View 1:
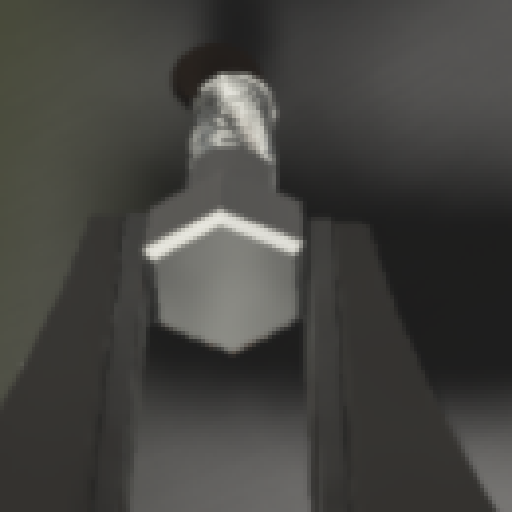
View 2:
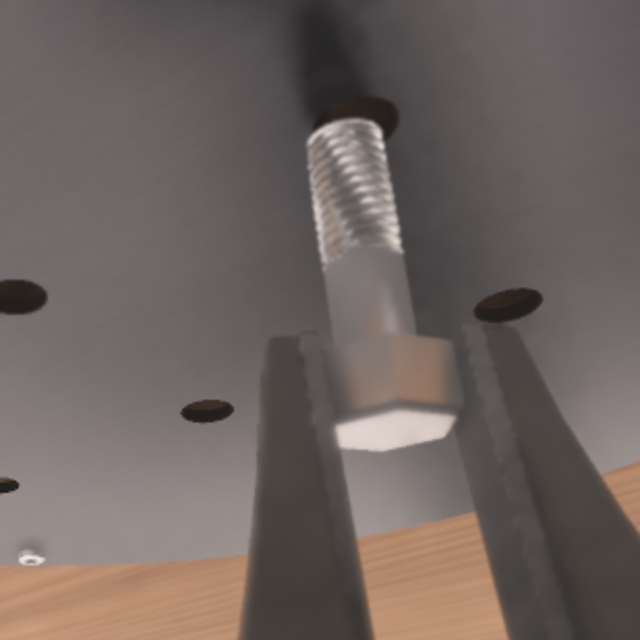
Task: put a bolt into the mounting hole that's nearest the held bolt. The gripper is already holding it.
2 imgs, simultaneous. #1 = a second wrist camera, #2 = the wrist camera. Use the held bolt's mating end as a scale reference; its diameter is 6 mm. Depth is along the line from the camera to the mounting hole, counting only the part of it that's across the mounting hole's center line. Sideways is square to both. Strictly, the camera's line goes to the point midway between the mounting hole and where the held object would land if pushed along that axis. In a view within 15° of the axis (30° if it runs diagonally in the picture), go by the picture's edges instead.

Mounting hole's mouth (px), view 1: (216, 81)
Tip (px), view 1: (234, 105)
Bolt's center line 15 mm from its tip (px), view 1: (230, 205)
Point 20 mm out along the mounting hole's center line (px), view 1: (207, 242)
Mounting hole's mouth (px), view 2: (355, 127)
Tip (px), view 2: (343, 139)
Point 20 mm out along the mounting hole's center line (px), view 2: (397, 335)
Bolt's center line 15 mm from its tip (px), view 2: (369, 306)
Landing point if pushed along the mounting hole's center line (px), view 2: (339, 120)
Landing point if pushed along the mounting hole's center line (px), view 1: (235, 92)

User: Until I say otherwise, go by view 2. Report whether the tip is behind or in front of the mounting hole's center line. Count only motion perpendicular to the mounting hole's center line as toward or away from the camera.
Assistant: In front

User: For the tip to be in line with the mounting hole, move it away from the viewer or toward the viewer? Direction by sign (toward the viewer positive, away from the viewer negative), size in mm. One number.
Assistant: -1

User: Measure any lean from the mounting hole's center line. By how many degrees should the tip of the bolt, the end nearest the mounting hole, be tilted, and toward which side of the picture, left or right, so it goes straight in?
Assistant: 1.6° to the left

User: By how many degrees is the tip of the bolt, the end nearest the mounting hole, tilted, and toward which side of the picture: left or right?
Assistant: 1.6° to the right

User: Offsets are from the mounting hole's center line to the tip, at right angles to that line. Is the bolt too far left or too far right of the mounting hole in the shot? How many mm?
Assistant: Left, 1 mm

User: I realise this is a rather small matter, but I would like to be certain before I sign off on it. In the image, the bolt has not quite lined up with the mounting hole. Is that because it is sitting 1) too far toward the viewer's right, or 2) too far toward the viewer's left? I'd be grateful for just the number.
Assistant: 2

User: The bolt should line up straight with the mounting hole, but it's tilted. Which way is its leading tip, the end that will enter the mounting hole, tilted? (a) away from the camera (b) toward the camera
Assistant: b
